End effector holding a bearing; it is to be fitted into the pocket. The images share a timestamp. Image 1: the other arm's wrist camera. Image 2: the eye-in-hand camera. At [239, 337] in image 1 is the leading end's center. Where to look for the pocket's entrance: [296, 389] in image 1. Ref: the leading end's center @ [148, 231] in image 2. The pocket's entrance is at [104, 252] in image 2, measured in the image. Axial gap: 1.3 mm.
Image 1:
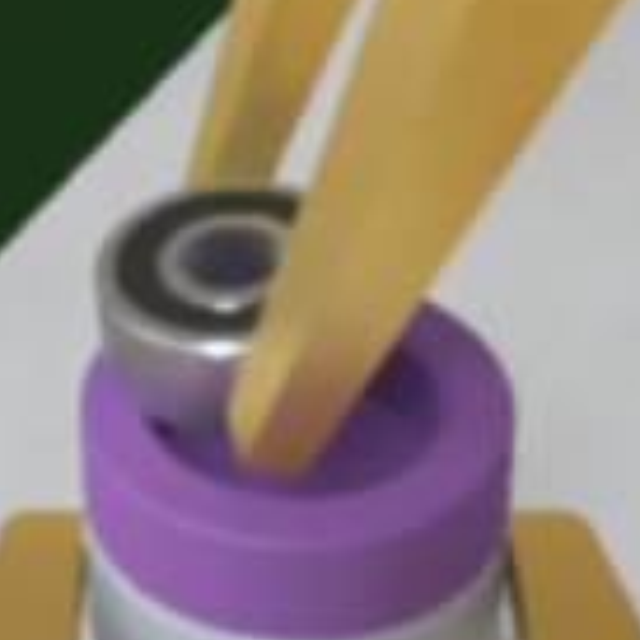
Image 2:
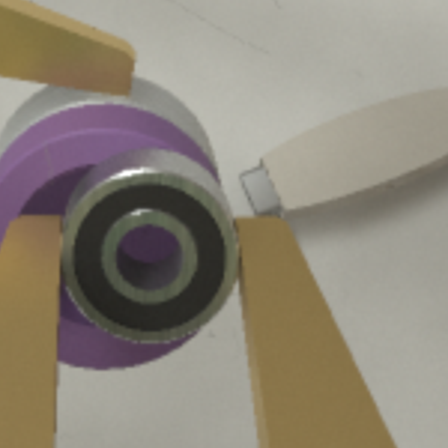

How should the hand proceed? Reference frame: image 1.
Swing the bearing's rear end 4° right and 3° away from the camera, pivoting on its leading end. Shift the bearing 5 mm right and 5 mm towards the camera. Then slide it straight in.
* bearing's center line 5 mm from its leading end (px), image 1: [235, 289]
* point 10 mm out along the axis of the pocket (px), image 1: [298, 287]
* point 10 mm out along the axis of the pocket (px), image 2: [104, 291]
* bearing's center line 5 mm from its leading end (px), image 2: [149, 246]
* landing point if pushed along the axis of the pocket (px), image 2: [148, 226]
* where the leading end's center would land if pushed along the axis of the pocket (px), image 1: [239, 349]
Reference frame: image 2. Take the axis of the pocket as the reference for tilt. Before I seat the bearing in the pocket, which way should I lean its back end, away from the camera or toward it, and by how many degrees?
Away from the camera, by 4 degrees.
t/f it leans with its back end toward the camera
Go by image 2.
true
